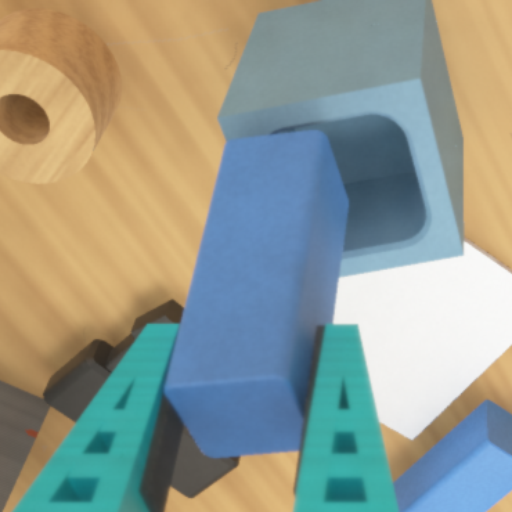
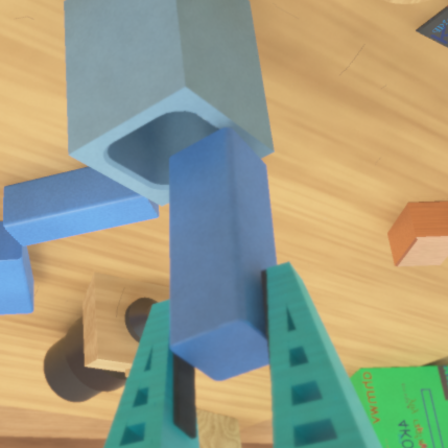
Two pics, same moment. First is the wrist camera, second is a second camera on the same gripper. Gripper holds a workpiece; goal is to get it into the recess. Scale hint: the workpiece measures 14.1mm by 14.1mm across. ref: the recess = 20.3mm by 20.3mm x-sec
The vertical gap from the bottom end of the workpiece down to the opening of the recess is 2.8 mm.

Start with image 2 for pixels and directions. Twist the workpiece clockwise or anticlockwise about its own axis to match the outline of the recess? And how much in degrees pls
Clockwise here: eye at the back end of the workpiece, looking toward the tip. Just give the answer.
anticlockwise, 2 deg

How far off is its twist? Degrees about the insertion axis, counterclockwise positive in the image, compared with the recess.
-2

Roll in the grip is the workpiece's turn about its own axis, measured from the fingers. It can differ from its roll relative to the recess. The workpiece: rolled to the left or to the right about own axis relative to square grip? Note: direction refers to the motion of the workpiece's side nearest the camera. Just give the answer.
left

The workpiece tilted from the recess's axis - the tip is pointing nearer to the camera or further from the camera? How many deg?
further, 12 deg

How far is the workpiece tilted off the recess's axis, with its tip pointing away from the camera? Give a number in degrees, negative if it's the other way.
12

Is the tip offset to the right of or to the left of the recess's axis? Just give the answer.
right

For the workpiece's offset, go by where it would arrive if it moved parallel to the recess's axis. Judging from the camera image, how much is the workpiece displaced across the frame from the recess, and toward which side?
8 mm toward the right

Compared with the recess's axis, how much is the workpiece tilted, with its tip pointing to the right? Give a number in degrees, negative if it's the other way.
3

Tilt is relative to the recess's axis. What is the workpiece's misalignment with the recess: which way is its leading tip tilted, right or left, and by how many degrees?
Right, 3 degrees

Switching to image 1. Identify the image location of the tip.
(288, 174)

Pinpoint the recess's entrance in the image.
(346, 190)

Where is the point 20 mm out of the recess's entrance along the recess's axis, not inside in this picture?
(333, 267)

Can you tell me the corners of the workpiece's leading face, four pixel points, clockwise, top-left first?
(221, 139), (324, 127), (351, 207), (255, 217)

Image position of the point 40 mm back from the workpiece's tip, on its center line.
(245, 406)

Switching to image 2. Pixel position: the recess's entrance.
(172, 153)

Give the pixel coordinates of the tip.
(217, 162)

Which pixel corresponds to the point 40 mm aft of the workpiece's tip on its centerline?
(228, 342)

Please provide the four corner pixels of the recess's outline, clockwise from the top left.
(97, 154), (181, 106), (246, 152), (164, 193)

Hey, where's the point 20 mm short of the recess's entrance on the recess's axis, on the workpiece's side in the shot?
(181, 246)

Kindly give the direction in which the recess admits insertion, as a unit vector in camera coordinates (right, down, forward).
[-0.05, -0.90, 0.44]

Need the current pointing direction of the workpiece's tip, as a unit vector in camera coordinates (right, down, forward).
[0.03, -0.79, 0.61]

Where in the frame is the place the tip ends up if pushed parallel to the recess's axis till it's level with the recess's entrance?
(216, 150)

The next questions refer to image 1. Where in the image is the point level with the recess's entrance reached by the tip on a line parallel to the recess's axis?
(291, 164)

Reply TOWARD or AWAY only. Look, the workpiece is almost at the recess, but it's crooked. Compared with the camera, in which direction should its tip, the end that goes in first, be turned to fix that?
AWAY

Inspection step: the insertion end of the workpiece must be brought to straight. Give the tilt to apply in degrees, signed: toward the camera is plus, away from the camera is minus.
-12°
